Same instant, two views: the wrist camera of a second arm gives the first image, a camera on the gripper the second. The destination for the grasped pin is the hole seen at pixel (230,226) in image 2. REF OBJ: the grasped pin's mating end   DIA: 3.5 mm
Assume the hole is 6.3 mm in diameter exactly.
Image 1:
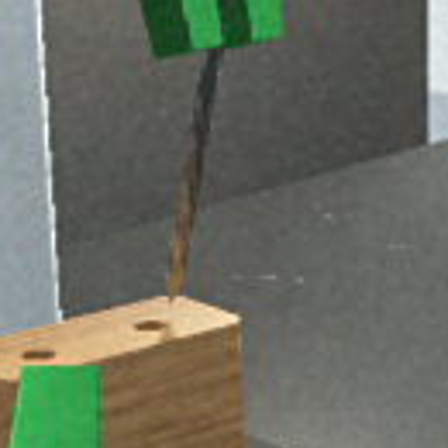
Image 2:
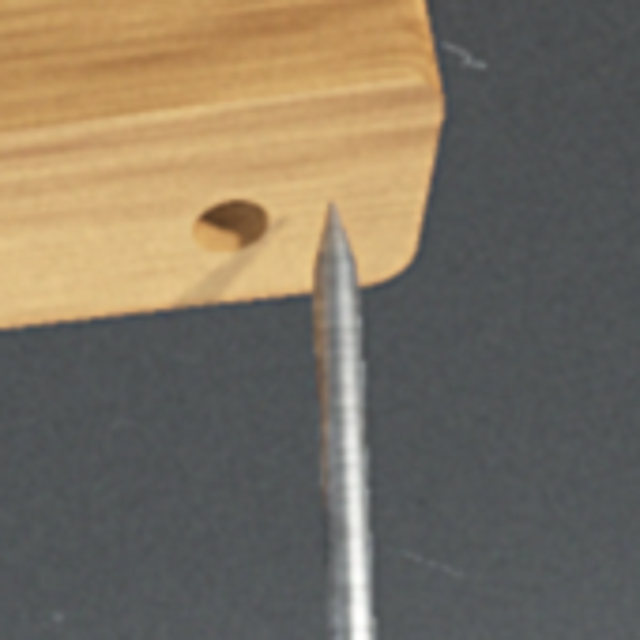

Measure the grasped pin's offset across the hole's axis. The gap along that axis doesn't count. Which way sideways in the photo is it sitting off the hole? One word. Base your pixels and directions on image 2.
right
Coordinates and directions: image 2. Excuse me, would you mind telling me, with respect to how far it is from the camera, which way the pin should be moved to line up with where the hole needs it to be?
Farther from the camera
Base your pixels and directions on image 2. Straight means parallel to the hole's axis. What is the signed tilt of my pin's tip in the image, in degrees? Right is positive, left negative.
5°
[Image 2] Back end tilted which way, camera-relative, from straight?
Away from the camera.
